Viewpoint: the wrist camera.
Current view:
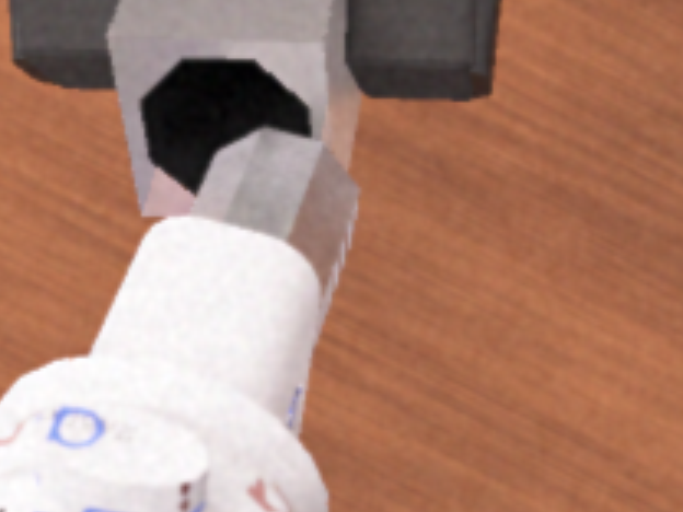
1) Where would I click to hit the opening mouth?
[228, 134]
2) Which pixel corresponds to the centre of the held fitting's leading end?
[287, 191]
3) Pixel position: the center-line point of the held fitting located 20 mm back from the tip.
[216, 372]
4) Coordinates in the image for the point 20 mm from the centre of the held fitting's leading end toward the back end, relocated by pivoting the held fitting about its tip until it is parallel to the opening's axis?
[248, 372]
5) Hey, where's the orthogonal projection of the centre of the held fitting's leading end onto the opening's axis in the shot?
[224, 147]
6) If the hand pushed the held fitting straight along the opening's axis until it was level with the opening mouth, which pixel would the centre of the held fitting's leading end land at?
[290, 177]
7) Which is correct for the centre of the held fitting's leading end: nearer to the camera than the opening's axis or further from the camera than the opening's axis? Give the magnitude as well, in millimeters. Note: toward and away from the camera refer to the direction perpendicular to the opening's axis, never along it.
Further, 2.2 mm
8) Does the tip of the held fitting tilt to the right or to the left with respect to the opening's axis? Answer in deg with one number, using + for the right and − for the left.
+6
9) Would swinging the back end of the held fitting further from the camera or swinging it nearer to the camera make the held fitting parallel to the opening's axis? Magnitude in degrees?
Nearer, 3°
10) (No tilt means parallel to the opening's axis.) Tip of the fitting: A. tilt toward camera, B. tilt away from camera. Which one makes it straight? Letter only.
B
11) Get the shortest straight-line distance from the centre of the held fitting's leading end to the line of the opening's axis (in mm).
5.5 mm
